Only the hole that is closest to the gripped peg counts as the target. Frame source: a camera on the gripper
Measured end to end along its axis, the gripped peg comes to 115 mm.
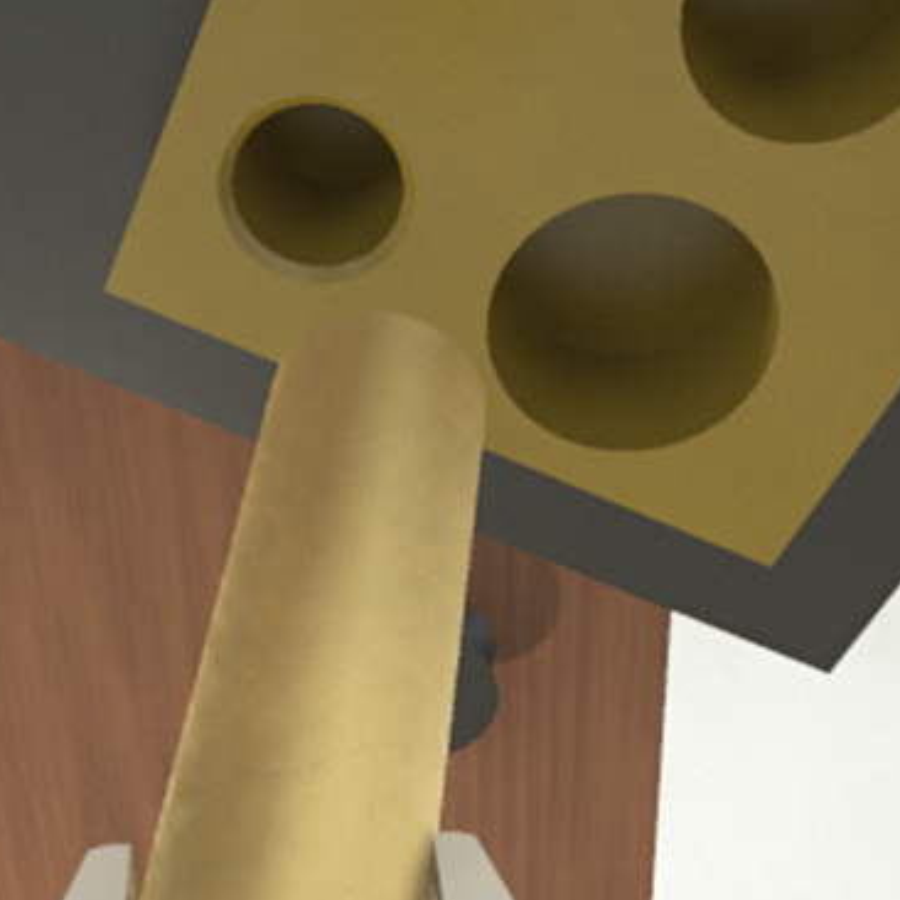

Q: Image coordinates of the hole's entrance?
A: x=316, y=192
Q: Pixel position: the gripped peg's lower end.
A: x=378, y=405
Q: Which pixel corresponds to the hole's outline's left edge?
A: x=230, y=174
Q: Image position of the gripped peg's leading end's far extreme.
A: x=358, y=489
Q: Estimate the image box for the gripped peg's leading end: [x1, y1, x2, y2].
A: [272, 311, 485, 492]
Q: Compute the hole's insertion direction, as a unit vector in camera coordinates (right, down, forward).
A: [0.12, -0.65, 0.75]
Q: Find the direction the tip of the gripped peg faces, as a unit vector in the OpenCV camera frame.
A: [0.14, -0.69, 0.71]
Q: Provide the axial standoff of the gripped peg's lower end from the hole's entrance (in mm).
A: 72.0
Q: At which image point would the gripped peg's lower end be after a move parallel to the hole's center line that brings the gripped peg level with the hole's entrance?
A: x=417, y=166
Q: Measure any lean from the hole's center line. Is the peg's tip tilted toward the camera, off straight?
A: Yes.
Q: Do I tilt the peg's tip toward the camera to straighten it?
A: No.
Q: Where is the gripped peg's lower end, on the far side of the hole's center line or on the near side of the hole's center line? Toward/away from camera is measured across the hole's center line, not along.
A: near side
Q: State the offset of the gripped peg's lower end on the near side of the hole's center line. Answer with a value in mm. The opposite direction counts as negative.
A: 7.9
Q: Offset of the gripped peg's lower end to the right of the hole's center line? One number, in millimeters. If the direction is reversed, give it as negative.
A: 14.9
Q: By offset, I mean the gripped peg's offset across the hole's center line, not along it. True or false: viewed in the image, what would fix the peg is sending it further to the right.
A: False
